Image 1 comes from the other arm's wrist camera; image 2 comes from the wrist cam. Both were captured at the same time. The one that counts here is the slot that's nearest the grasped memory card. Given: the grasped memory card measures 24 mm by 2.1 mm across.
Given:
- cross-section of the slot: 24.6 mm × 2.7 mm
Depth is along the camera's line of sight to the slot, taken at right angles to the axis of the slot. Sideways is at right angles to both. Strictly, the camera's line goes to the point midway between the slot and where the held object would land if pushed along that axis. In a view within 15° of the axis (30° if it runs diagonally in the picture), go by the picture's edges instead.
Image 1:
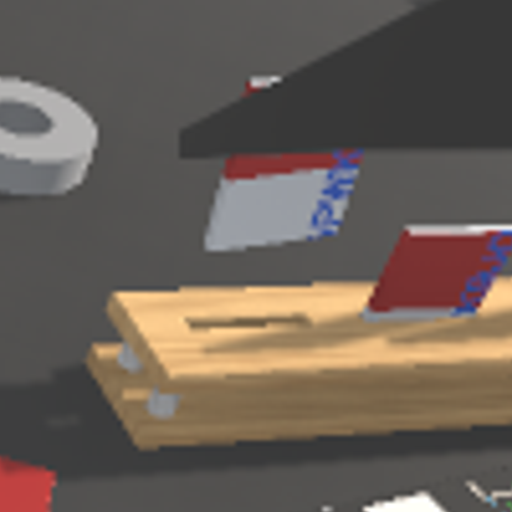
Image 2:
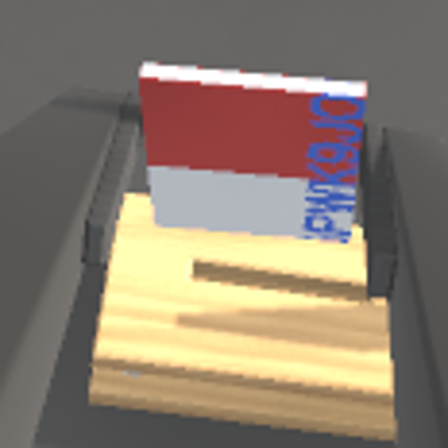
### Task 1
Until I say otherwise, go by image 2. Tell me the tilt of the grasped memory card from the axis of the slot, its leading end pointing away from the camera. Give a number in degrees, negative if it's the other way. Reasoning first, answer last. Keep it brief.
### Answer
If it were straight, the grasped memory card would be seen about 28° from end-on
It's seen about 29° from end-on
Its upper end leans 29 - 28 = 1° away from the camera, so its leading end points toward the camera
Final answer: -1
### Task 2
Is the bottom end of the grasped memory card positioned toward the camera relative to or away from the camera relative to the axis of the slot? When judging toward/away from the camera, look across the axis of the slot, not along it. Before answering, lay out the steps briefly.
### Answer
Image 2: leading end at x=253, y=228, slot at x=282, y=280
Image 1: leading end at x=270, y=240, slot at x=248, y=320
Let g be the gap along the axis, d the offset away from image 2's camera, and s the offset to the right in image 2
s ≈ -5.4 mm
In image 2 it looks 5.1 mm out along the axis: 0.45 g + 0.89 d + 0.03 s = 5.1
In image 1 it looks 14.0 mm out along the axis: 0.85 g + 0.45 d + 0.28 s = 14.0
Solving: g = 20.6 mm, d = -4.5 mm
Final answer: toward
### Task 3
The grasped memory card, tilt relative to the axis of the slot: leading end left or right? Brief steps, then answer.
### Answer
Leading end at x=253, y=228
30 mm back along its center line: x=253, y=90
If it were straight, that would be at x=286, y=100
The difference has a component of 34.9 px left
At about 9.39 px/mm, that's 34.9 / 9.39 = 3.7 mm
Its upper end leans asin(3.7 / 30) = 7° that way, so its leading end points right
Final answer: right
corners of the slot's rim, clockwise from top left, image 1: x=185, y=318, x=302, y=313, x=310, y=322, x=192, y=328
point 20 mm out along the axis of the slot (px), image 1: x=289, y=231
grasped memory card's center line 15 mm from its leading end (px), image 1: x=292, y=166
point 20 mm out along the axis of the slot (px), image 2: x=303, y=212
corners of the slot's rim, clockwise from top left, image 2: x=192, y=259, x=371, y=284, x=370, y=302, x=190, y=277
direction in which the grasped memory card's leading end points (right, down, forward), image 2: [-0.09, 0.53, 0.84]
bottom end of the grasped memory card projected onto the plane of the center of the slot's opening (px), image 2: x=234, y=298
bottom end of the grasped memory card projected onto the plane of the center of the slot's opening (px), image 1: x=228, y=334
